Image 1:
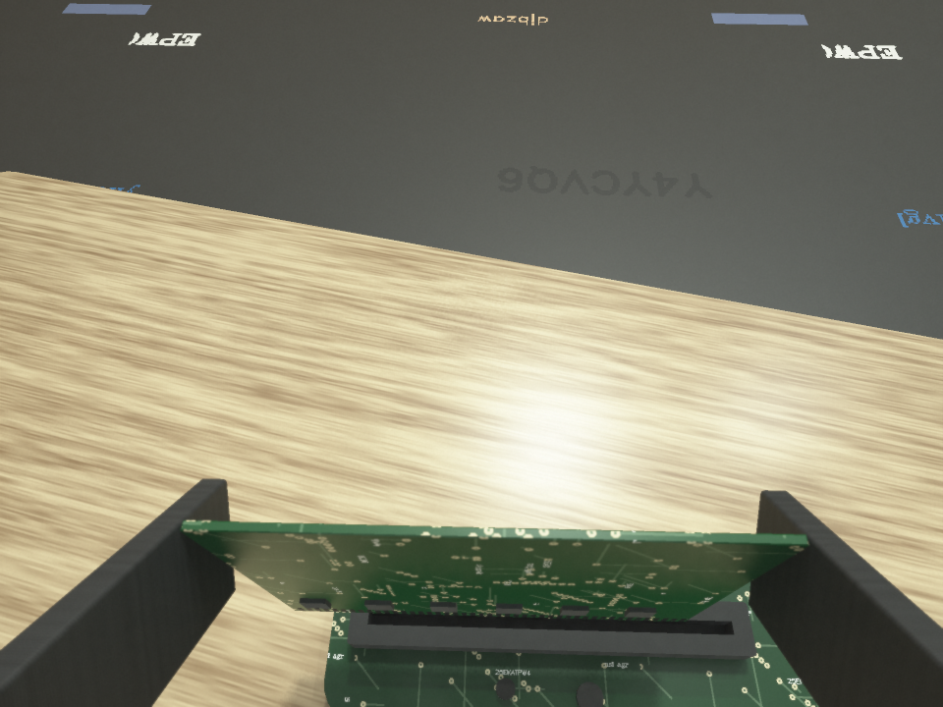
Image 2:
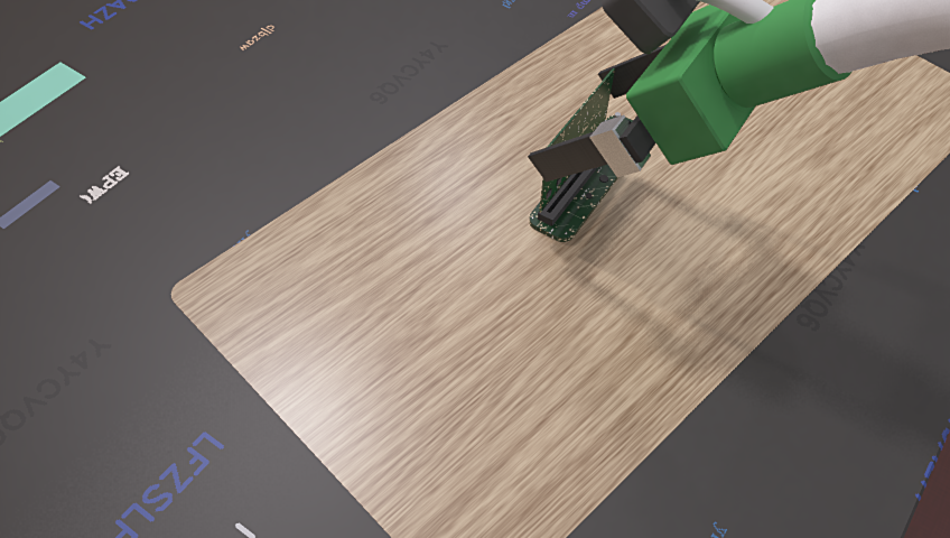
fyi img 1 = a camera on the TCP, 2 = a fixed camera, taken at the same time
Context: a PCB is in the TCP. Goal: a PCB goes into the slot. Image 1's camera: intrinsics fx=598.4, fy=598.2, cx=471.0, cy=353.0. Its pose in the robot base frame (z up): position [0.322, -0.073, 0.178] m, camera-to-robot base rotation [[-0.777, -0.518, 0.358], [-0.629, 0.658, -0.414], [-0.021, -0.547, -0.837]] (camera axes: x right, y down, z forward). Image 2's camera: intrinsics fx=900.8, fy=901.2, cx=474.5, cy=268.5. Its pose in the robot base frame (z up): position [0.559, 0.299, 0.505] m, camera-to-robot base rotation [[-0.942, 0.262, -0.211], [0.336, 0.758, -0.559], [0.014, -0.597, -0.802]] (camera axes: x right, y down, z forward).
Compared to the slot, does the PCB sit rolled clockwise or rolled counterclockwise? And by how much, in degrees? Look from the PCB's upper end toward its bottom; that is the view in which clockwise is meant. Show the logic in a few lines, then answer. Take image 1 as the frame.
Across its bottom, its midline runs from [305, 607] to [674, 617]
Matched to the slot, that would run from [305, 607] to [674, 617]
So it's rolled about 0°
So: 0°
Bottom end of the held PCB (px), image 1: [488, 612]
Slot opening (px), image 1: [548, 622]
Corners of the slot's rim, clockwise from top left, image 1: [372, 611], [728, 621], [731, 634], [370, 624]
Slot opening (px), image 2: [579, 172]
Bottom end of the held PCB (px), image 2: [572, 172]
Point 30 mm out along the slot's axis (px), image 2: [584, 144]
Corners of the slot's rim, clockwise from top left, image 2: [606, 135], [610, 137], [550, 212], [547, 210]
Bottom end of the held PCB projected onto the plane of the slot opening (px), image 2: [570, 185]
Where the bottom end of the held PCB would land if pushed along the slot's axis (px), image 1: [487, 623]
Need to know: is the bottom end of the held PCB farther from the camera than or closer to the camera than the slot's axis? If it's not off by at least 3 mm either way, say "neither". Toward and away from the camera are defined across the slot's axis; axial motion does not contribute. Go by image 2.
Closer
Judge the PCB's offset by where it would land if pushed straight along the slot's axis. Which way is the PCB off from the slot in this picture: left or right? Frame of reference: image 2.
left
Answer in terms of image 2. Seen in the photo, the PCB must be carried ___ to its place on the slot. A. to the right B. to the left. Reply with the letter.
A
